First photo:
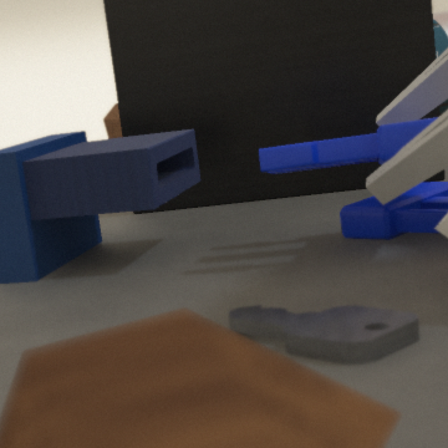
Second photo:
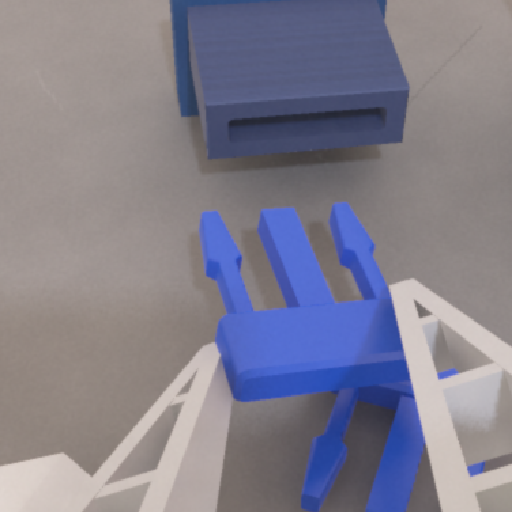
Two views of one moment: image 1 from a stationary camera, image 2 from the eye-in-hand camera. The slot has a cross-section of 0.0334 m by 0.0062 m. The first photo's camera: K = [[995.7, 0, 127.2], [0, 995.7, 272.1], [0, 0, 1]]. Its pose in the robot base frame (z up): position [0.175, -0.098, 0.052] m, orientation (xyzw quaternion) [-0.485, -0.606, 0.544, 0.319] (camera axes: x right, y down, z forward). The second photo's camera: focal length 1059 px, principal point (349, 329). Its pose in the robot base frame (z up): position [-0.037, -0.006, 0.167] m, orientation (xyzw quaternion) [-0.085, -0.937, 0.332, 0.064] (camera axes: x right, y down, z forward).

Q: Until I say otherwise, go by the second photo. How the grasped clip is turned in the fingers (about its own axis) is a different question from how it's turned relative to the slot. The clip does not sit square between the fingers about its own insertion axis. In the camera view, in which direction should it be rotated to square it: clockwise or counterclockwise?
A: Counterclockwise

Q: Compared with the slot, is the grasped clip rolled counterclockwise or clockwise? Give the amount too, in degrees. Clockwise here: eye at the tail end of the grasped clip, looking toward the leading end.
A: 8.9° clockwise

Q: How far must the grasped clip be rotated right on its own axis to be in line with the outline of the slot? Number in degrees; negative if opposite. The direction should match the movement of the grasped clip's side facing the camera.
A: -8.9

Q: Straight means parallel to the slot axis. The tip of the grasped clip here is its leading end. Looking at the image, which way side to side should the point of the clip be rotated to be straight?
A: Right

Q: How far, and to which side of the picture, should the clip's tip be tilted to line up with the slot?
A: 6.8° to the right

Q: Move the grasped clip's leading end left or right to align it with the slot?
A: Right

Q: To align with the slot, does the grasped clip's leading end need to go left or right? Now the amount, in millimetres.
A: 10.9 mm right

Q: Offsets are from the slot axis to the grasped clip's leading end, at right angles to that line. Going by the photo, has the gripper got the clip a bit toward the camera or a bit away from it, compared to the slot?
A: A bit toward the camera, 2.2 mm.

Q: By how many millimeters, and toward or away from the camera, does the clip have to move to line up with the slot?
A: 2.2 mm away from the camera.
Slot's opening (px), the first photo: (176, 166)
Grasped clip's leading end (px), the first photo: (266, 162)
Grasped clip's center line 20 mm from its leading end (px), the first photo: (350, 151)
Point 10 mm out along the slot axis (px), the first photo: (213, 162)
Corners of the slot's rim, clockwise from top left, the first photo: (156, 163), (192, 146), (195, 168), (159, 188)
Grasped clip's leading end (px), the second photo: (274, 217)
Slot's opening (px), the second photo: (308, 124)
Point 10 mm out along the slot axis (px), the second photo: (317, 156)
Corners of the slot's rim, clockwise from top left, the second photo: (227, 119), (387, 106), (384, 129), (228, 143)
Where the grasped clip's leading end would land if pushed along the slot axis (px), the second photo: (254, 129)
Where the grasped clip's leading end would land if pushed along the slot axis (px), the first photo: (164, 172)

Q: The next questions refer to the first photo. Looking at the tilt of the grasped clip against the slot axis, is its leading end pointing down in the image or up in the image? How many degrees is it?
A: 1.7° down

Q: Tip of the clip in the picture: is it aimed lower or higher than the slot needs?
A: lower
